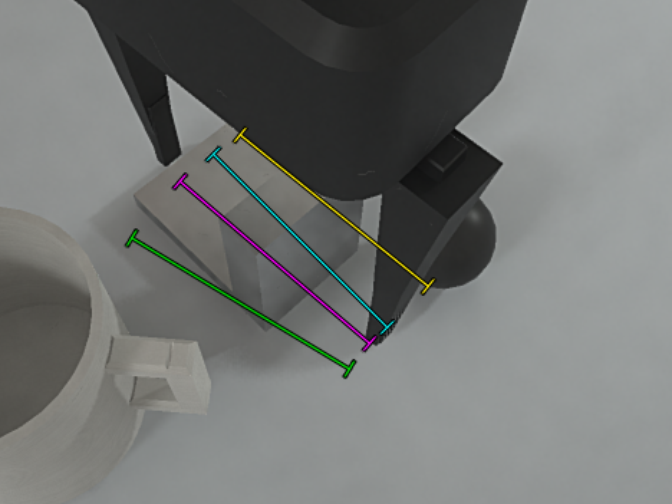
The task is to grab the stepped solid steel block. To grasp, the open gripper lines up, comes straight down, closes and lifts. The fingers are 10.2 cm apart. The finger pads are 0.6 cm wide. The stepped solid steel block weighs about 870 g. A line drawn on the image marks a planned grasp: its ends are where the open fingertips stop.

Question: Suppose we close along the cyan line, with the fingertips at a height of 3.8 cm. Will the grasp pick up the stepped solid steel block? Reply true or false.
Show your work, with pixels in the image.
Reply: Open fingertips: (213, 154) and (387, 327)
Way in: clear.
The fingers overlap it by 3.3 cm from their tips.
Width at the pads: 1.9 cm
Once gripped, the pads press on it head-on.
Weight: about 870 g
Center of mass: (273, 227), 1.3 cm horizontally from the middle of where it's gripped
The pads can hold that.
Answer: true
